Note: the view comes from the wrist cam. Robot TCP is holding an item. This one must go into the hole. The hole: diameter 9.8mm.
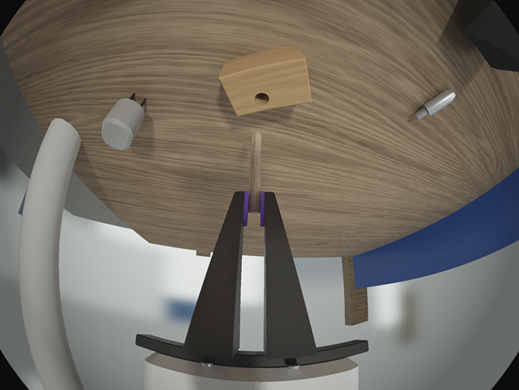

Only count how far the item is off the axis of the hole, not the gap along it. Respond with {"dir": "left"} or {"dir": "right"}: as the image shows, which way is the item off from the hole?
{"dir": "left"}
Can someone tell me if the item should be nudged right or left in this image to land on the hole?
It should be nudged right.
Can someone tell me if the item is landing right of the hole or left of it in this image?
It's landing left of it.
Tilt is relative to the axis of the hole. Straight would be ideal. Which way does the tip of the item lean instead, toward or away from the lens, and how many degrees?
Toward the lens, 12°
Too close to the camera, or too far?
Too far.
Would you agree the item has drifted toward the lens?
No
